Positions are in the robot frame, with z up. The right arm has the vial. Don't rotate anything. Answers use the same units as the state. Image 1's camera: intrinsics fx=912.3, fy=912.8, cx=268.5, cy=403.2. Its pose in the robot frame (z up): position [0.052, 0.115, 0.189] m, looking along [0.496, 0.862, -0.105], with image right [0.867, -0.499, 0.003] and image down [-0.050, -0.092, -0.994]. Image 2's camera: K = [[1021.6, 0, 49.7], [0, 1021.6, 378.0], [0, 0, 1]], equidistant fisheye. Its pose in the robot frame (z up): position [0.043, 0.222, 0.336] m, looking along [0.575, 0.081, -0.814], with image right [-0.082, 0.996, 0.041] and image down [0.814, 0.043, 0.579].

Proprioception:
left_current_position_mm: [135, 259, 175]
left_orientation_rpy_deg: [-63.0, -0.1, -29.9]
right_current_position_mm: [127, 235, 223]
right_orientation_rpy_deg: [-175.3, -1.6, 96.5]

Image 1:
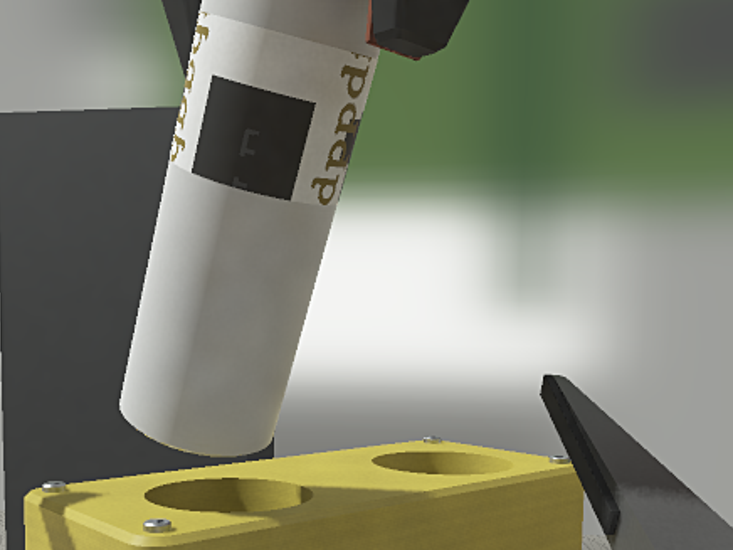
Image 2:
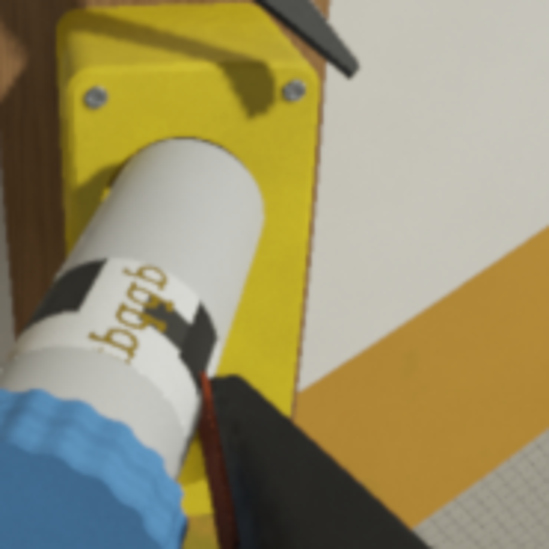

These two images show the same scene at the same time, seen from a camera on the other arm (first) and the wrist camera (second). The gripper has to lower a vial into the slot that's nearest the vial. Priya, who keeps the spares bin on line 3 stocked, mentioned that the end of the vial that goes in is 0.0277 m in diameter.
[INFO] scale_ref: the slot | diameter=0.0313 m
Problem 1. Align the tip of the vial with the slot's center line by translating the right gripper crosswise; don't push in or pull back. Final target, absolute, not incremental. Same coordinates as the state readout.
[134, 236, 223]
